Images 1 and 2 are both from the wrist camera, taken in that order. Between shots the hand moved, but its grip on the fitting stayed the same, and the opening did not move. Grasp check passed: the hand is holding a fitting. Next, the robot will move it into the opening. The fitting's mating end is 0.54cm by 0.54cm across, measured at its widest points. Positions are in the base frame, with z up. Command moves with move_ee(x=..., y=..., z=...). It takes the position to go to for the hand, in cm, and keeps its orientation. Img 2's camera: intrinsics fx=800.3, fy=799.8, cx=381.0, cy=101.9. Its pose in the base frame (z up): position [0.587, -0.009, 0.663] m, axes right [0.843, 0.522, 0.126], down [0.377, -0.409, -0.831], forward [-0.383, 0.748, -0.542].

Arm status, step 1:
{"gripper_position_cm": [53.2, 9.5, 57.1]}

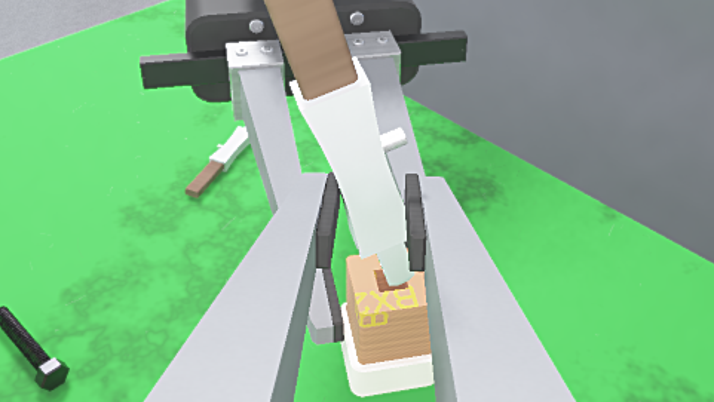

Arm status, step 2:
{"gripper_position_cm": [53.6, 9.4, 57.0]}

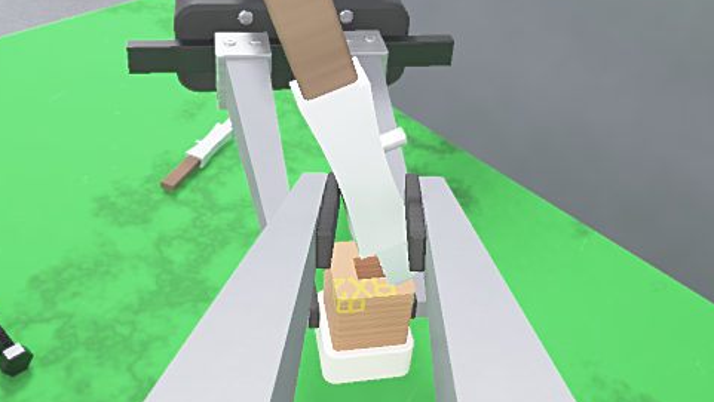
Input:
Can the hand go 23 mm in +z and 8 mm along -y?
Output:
move_ee(x=53.6, y=8.6, z=59.3)
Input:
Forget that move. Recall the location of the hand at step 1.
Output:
[53.2, 9.5, 57.1]
